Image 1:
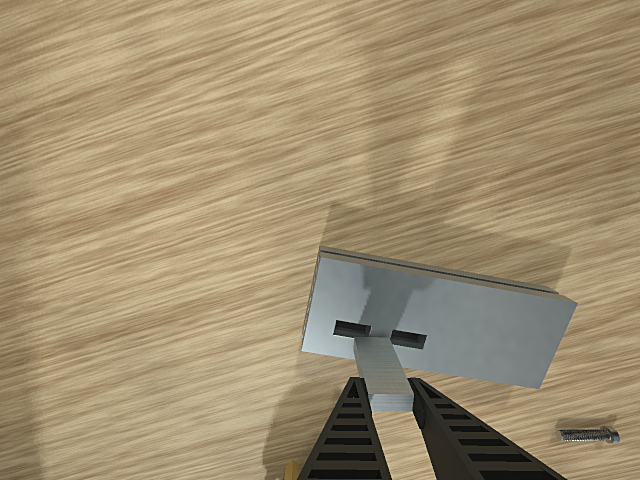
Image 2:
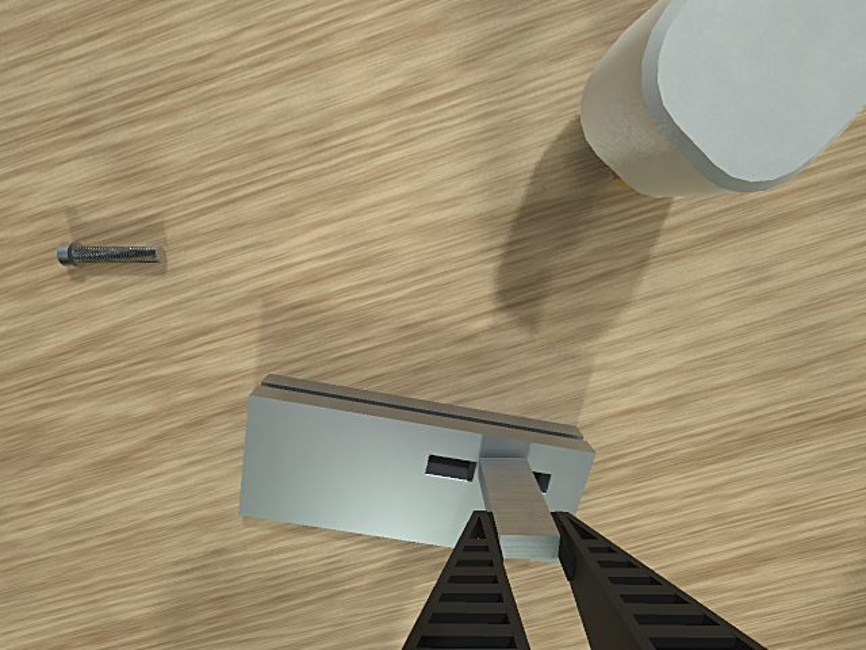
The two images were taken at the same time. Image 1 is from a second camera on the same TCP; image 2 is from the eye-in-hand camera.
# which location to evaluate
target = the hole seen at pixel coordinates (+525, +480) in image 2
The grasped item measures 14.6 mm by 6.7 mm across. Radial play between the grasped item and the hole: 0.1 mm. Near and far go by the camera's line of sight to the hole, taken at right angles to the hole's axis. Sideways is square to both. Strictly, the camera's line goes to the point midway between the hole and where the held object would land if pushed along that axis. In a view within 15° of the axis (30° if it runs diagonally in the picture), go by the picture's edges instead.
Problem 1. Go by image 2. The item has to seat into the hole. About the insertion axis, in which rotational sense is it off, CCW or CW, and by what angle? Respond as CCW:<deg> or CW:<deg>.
CCW:9.8
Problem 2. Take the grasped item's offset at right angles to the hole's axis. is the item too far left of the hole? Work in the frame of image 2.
yes
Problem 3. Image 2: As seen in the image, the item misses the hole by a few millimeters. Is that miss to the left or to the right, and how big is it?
To the left, 5.5 mm
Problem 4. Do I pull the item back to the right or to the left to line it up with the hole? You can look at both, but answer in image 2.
right
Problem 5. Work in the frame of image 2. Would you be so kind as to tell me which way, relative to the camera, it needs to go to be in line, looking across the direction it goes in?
Away from the camera
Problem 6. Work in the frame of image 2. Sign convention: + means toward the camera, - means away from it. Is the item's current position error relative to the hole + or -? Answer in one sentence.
The error is +.
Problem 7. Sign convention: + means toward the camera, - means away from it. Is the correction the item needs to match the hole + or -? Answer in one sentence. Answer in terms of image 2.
The correction is -.
